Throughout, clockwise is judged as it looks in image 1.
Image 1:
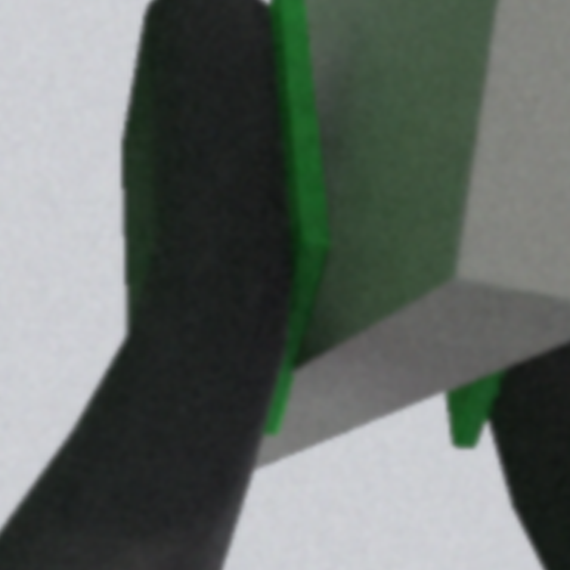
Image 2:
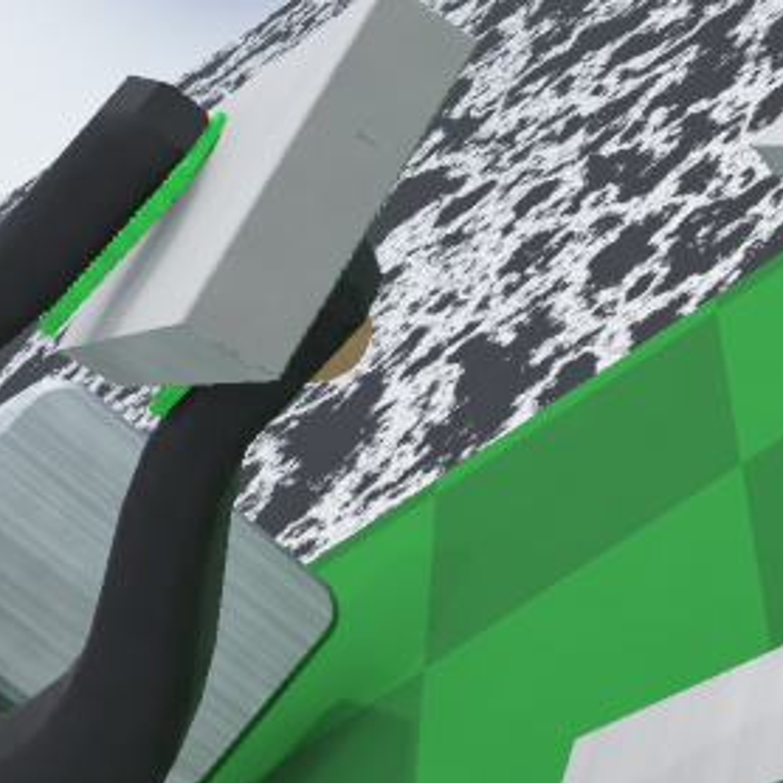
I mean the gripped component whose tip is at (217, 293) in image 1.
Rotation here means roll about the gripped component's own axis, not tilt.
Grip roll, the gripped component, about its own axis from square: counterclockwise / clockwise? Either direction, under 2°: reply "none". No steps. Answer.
clockwise
